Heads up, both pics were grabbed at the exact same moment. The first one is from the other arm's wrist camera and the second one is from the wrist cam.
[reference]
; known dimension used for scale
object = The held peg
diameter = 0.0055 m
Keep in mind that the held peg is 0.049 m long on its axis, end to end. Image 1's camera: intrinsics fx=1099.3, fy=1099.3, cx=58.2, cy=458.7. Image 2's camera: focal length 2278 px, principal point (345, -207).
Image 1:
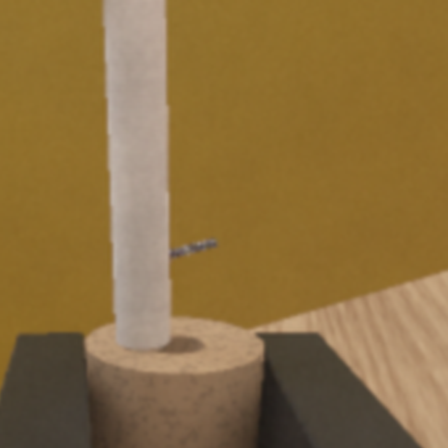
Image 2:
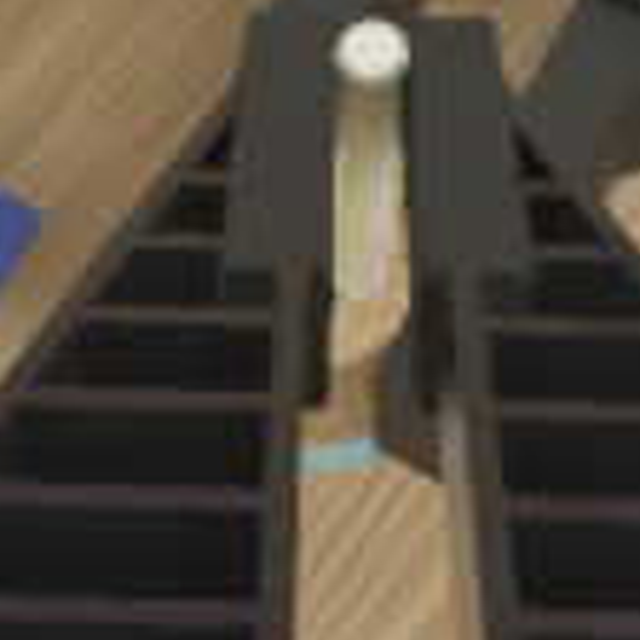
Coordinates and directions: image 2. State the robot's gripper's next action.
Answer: Tilt the held peg's back end 3° left, pivoting on its tip. Shift the held peg 4 mm left. Then guide it straight in.
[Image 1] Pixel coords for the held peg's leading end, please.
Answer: (143, 345)
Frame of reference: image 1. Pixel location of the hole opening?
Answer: (173, 343)
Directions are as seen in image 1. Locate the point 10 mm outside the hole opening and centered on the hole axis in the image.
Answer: (177, 247)
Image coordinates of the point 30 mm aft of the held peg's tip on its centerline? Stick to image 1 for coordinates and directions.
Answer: (135, 31)
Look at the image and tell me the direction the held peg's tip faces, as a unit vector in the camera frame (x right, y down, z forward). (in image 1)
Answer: [0.06, 0.91, 0.42]
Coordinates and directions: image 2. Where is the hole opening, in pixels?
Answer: (318, 273)
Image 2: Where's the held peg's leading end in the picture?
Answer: (355, 274)
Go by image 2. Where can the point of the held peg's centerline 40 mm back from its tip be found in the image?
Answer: (369, 97)
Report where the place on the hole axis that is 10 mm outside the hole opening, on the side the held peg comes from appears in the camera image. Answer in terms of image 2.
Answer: (314, 232)
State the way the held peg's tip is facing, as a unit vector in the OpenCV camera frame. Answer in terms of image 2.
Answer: [-0.02, 0.53, 0.85]
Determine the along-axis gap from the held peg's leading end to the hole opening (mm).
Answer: 0 mm
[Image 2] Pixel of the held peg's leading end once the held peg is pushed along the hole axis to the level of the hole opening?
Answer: (355, 275)
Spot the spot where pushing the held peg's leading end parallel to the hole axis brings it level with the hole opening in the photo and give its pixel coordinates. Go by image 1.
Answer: (143, 348)
